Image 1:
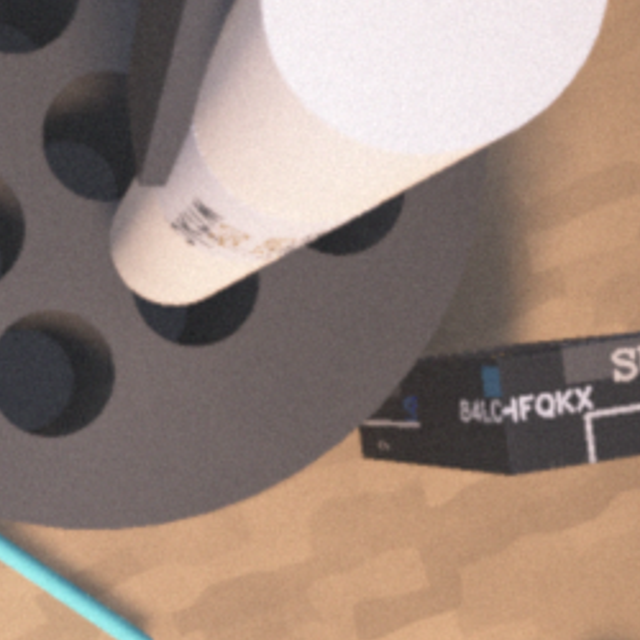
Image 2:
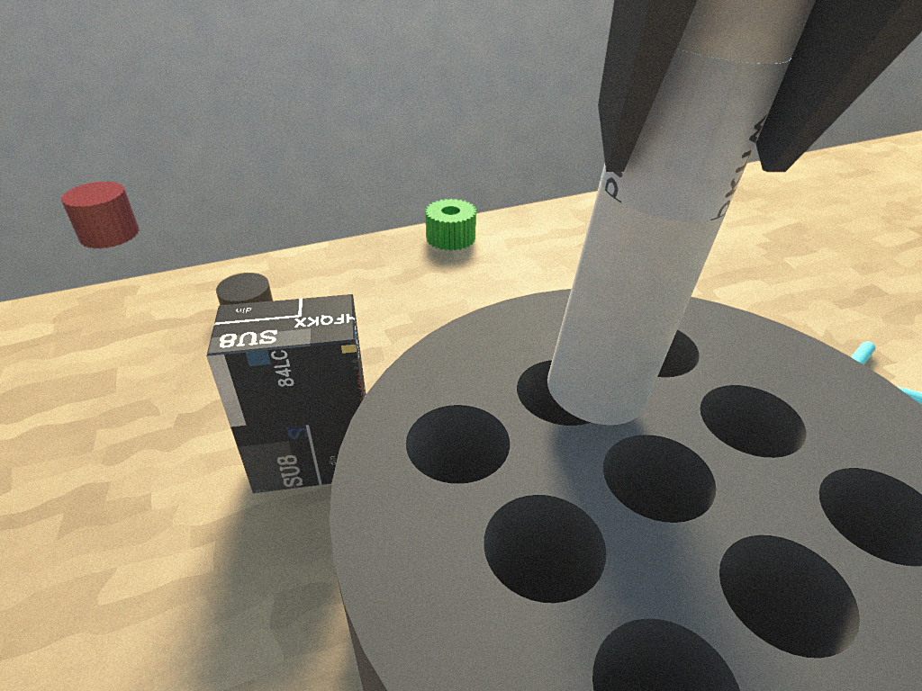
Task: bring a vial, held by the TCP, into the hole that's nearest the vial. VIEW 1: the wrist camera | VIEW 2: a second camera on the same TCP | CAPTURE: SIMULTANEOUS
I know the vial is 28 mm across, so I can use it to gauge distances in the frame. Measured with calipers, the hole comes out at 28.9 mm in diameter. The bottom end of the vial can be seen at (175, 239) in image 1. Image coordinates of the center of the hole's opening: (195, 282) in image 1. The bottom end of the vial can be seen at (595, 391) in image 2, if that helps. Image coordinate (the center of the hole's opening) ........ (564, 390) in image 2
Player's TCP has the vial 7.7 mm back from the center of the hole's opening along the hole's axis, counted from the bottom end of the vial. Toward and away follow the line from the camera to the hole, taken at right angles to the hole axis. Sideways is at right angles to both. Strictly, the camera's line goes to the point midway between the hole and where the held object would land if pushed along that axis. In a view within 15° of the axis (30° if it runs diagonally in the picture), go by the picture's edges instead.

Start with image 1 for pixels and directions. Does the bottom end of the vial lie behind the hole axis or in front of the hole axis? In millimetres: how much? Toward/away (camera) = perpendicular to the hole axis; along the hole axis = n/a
in front, 2.2 mm
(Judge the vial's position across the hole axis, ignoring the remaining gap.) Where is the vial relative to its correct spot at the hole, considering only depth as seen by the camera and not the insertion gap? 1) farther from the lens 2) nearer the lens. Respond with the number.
2
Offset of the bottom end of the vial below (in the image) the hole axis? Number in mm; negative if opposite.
-10.5
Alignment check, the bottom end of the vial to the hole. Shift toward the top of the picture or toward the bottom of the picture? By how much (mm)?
down, 10.5 mm
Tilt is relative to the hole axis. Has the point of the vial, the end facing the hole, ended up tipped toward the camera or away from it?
Away from it
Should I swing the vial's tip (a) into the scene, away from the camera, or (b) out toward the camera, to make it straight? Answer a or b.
b
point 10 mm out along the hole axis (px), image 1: (209, 276)
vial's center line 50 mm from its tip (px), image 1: (229, 185)
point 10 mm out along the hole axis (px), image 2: (568, 366)
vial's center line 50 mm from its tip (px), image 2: (648, 236)
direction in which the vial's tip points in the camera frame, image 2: [-0.11, 0.77, 0.63]
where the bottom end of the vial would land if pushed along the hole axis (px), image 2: (591, 410)
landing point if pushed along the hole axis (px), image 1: (165, 245)
